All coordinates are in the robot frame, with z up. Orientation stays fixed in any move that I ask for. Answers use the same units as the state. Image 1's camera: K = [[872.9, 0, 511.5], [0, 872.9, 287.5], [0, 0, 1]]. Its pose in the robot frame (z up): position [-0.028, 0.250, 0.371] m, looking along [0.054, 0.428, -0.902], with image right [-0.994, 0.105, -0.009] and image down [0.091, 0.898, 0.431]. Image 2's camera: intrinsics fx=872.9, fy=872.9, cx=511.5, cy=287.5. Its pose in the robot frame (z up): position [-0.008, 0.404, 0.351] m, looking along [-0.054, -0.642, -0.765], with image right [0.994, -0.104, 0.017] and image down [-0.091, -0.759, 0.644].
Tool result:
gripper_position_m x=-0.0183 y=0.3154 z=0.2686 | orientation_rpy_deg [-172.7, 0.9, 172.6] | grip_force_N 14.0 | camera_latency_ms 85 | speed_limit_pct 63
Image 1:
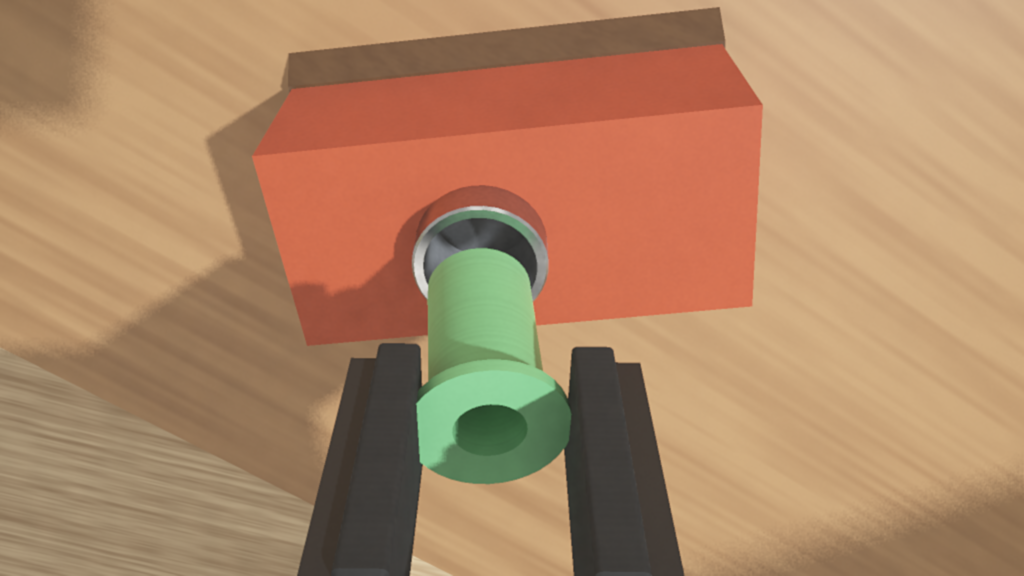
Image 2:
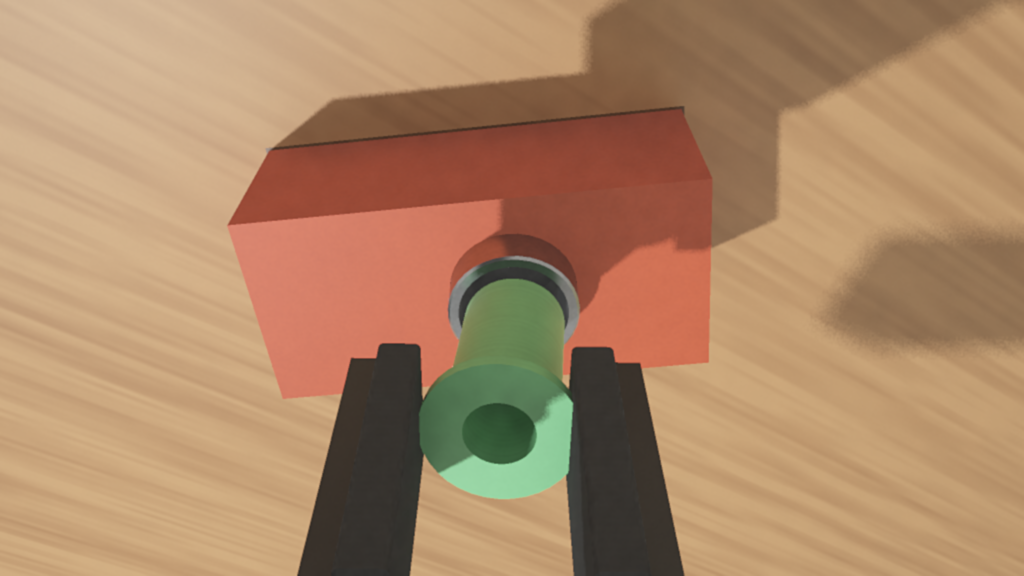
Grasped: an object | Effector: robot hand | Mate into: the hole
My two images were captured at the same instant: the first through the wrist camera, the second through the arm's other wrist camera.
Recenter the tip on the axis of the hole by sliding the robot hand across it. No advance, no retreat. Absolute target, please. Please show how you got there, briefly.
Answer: Now at x=-0.0183 y=0.3154 z=0.2686
Move by x=-0.0002 y=-0.0012 z=0.0002
x: -0.0183 - 0.0002 = -0.0185
y: 0.3154 - 0.0012 = 0.3142
z: 0.2686 + 0.0002 = 0.2688
Answer: x=-0.0185 y=0.3142 z=0.2688

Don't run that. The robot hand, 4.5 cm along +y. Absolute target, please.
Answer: x=-0.0183 y=0.3604 z=0.2686
